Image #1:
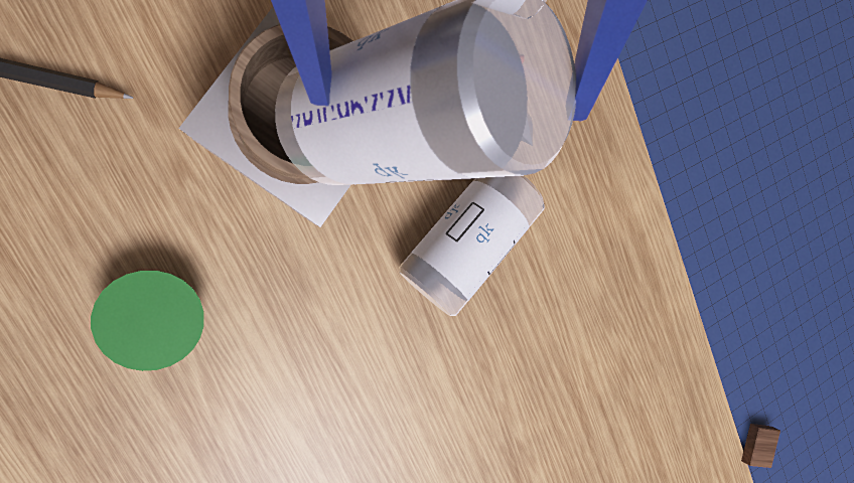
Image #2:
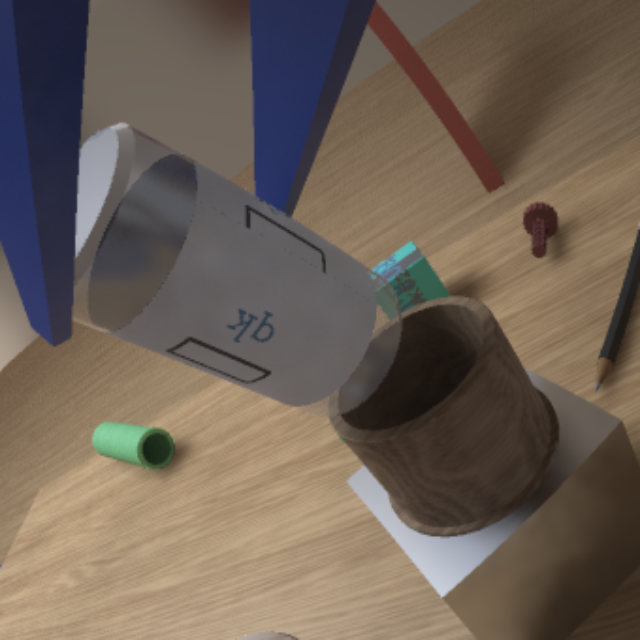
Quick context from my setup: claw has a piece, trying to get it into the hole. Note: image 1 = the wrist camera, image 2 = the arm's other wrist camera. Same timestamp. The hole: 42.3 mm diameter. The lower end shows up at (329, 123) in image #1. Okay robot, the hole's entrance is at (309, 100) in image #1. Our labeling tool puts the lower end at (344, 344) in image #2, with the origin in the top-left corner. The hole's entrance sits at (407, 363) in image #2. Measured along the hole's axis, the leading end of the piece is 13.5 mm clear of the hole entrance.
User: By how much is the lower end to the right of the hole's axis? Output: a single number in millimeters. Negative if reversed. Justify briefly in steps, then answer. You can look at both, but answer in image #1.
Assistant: Lower end at (329, 123), hole at (309, 100)
Gap along the axis ≈ 13.5 mm
Pushed straight in, it lands at (324, 128)
Its miss has a component of 14.5 px to the right
Scale that way ≈ 3.14 px/mm
Offset = 14.5 / 3.14 = 4.6 mm
Answer: 4.6
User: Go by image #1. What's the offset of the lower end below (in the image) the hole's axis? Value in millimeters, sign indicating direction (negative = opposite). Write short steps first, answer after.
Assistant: Lower end at (329, 123), hole at (309, 100)
Gap along the axis ≈ 13.5 mm
Pushed straight in, it lands at (324, 128)
Its miss has a component of 27.6 px toward the bottom of the picture
Scale that way ≈ 3.15 px/mm
Offset = 27.6 / 3.15 = 8.8 mm
Answer: 8.8
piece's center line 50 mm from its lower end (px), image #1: (445, 98)
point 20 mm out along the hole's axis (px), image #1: (315, 88)
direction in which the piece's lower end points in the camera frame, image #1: [-0.67, -0.05, 0.74]
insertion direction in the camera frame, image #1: [-0.30, -0.09, 0.95]
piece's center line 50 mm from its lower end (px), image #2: (175, 258)
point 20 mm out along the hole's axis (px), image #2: (362, 304)
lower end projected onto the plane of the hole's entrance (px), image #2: (374, 382)
